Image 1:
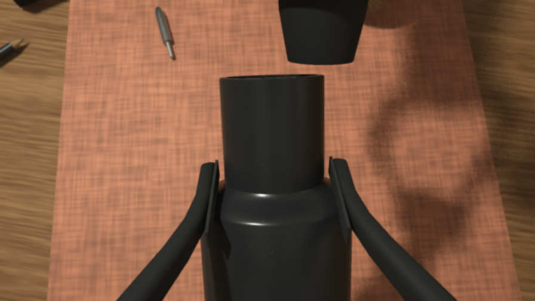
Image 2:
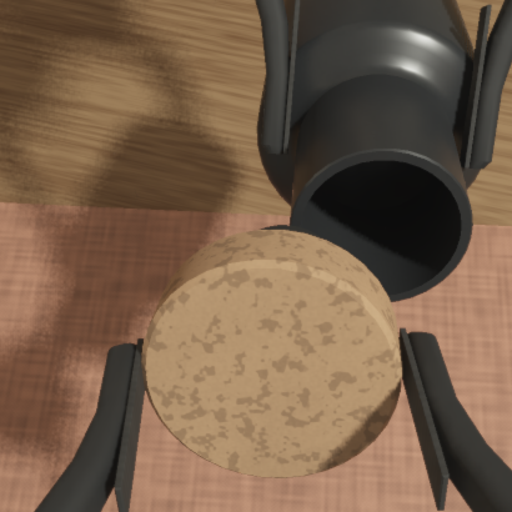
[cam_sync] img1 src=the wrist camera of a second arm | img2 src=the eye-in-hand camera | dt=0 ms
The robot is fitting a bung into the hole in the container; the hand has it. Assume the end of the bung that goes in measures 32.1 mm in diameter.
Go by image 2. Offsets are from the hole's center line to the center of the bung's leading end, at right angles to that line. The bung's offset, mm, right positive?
-20 mm

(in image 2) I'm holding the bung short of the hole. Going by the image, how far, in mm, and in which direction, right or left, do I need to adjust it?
20 mm, right

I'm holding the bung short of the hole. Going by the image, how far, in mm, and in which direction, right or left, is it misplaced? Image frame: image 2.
20 mm, left

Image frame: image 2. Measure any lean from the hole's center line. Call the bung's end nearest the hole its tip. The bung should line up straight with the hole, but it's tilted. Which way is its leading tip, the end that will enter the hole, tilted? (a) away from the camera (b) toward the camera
a

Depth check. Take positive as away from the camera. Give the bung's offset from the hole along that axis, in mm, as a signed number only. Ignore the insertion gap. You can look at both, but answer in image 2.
+9
